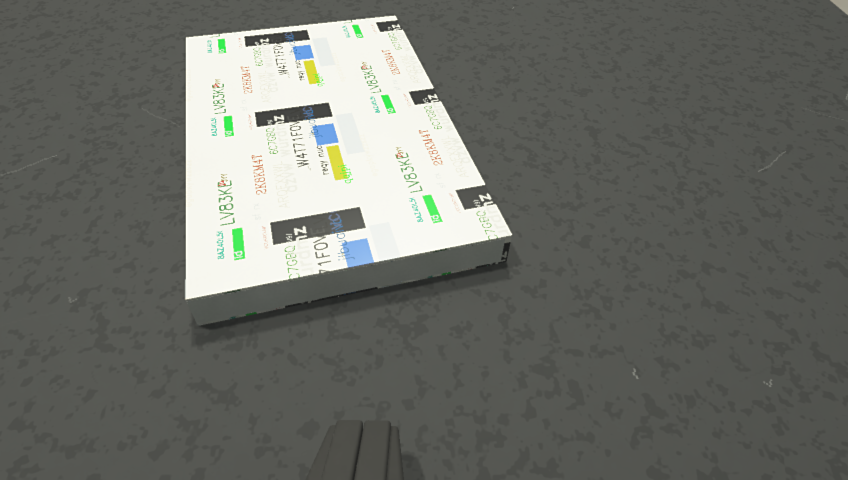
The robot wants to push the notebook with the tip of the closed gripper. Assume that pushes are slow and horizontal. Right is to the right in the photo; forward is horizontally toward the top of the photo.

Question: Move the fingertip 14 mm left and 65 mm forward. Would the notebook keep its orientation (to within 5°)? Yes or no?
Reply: Yes

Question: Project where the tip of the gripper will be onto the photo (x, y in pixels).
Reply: [331, 233]

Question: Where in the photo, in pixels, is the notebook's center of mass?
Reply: [321, 132]

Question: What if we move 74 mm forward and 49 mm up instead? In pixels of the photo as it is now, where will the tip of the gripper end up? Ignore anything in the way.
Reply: [375, 69]
